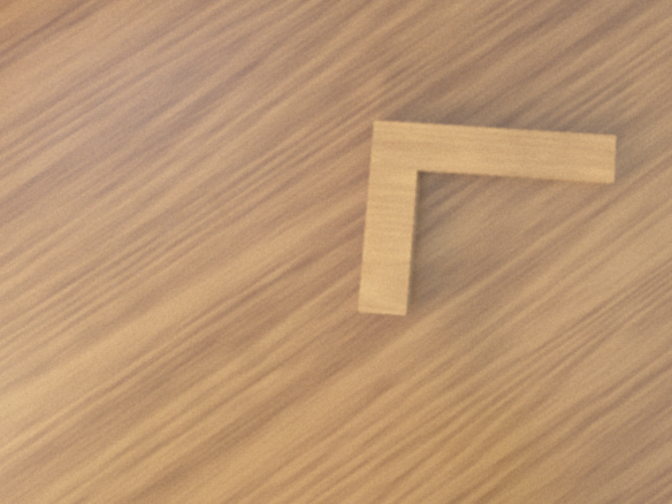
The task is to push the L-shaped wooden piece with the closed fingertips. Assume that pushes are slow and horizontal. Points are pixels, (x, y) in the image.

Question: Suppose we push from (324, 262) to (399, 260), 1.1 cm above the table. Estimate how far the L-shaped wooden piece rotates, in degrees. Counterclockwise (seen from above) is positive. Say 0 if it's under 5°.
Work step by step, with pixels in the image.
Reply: In the image, it goes mostly right.
The center of mass is at (455, 183).
The push's line passes below the center of mass.
Pushing right, below the center of mass, turns it counterclockwise.
Answer: 13
